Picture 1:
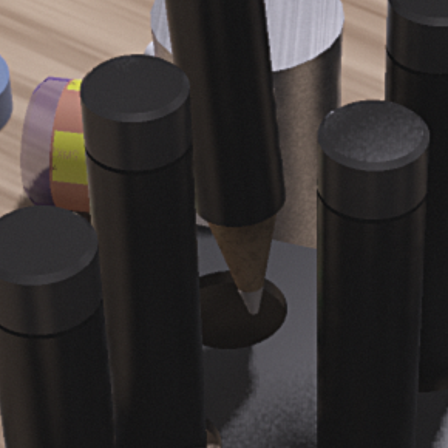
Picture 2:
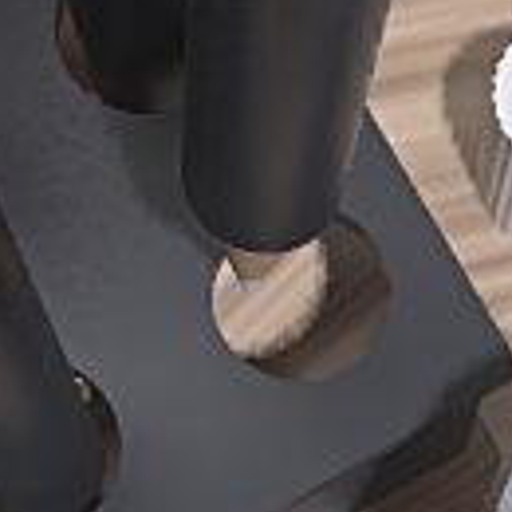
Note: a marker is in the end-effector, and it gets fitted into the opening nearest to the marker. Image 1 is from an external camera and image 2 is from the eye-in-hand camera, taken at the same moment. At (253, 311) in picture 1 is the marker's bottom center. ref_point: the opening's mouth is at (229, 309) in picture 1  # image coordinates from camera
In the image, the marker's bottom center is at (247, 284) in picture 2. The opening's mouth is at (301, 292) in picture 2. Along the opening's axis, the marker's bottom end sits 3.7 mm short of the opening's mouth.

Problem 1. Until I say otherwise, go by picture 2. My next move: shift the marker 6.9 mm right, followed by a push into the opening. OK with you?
No. Tilt the marker's upper end 6° left, pivoting on its bottom. Then make that move, and slide it straight in.
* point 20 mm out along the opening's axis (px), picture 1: (227, 235)
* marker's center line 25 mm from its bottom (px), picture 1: (241, 211)
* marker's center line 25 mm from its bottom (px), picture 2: (261, 186)
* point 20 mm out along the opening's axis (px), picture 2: (299, 219)
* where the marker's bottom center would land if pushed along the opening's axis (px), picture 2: (248, 296)
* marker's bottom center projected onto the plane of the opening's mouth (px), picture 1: (254, 324)
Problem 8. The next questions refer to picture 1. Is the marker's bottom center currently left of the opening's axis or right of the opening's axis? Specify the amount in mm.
4.9 mm right
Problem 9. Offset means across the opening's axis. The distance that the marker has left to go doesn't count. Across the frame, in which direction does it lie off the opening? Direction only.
right
